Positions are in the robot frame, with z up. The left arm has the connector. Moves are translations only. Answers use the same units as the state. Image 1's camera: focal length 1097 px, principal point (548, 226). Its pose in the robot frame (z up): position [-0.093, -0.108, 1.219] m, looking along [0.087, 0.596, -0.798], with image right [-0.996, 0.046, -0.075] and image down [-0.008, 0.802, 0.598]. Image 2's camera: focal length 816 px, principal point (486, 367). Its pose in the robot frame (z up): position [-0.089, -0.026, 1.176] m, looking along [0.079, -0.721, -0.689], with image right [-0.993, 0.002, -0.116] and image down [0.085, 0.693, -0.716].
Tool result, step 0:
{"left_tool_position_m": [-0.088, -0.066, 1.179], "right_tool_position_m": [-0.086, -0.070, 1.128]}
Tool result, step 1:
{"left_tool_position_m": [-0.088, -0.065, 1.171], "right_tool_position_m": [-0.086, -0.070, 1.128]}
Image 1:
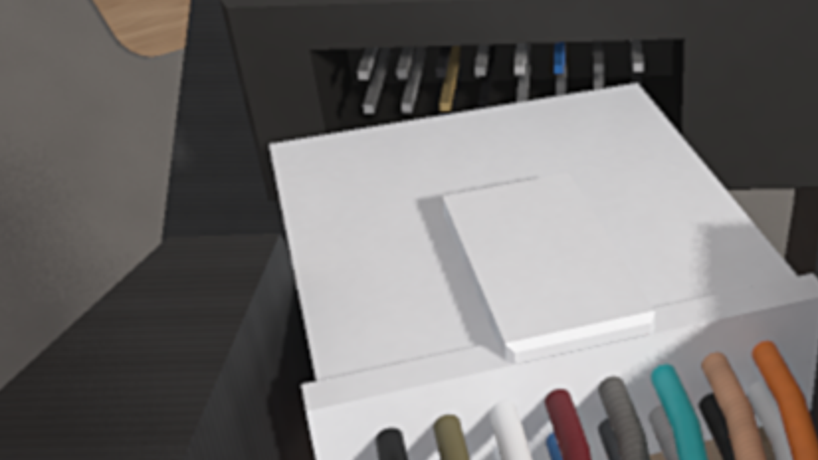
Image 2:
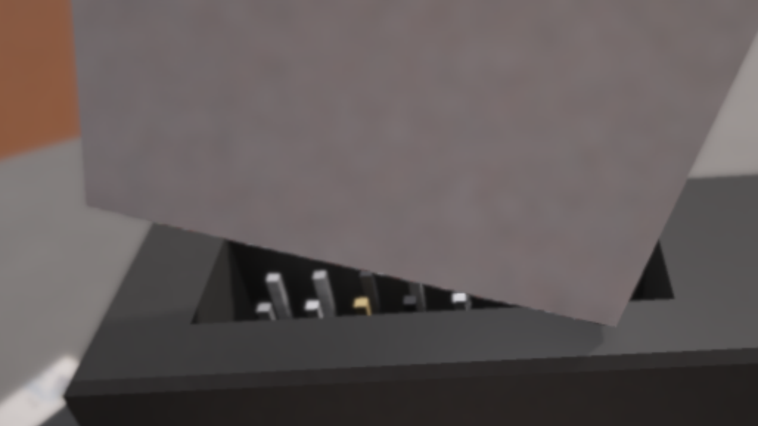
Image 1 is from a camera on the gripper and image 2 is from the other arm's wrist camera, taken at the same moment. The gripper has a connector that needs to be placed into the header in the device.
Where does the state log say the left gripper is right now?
[-0.088, -0.065, 1.171]
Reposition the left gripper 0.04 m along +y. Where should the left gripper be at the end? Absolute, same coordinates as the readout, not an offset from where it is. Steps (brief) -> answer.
Now at [-0.088, -0.065, 1.171]
Move by [0.000, 0.040, 0.000]
x: -0.088 + 0.000 = -0.088
y: -0.065 + 0.040 = -0.025
z: 1.171 + 0.000 = 1.171
So: [-0.088, -0.025, 1.171]
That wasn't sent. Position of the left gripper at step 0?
[-0.088, -0.066, 1.179]
